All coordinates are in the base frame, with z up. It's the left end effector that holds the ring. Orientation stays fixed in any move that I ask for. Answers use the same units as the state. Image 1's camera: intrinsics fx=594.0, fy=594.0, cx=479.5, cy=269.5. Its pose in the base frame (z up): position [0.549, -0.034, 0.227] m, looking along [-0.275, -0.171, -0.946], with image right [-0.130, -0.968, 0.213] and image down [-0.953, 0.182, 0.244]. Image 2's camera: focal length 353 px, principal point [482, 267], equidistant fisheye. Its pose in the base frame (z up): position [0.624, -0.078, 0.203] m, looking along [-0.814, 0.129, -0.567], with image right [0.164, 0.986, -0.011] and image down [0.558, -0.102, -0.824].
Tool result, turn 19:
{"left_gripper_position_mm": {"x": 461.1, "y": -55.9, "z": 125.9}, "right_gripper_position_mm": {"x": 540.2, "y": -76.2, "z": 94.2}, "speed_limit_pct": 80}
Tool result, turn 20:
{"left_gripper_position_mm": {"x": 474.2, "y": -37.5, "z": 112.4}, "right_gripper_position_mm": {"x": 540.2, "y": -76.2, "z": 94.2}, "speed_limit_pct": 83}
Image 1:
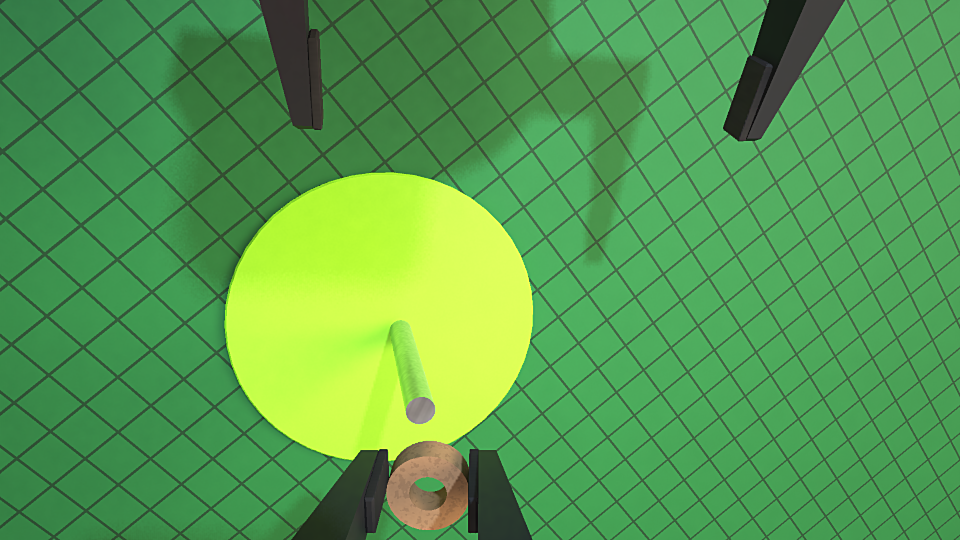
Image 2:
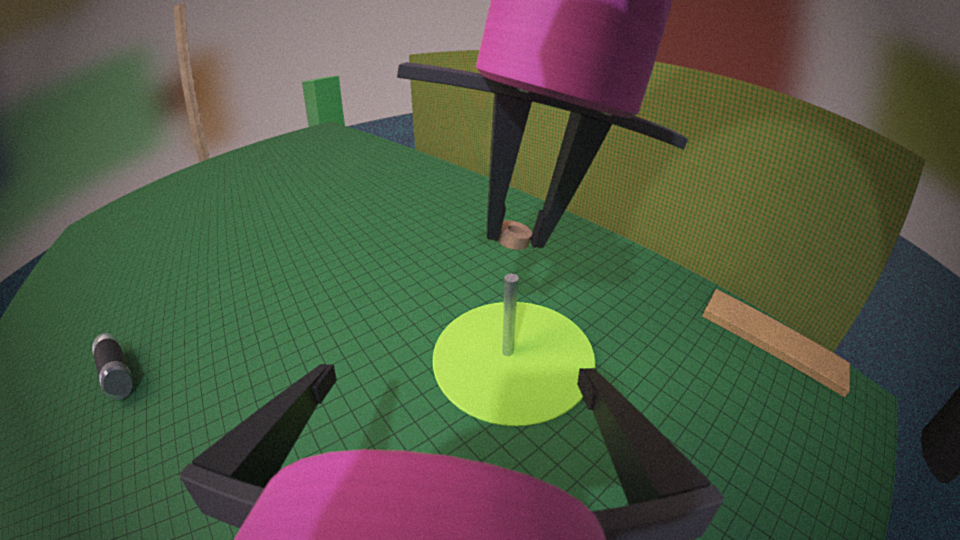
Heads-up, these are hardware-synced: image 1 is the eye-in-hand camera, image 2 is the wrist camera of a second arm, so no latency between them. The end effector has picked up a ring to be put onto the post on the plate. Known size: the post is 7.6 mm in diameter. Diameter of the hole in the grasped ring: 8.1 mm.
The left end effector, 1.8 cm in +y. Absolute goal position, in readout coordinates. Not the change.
{"x": 474.2, "y": -19.5, "z": 112.4}
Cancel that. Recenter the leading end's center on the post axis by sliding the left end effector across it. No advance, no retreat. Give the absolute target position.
{"x": 480.0, "y": -38.5, "z": 112.4}
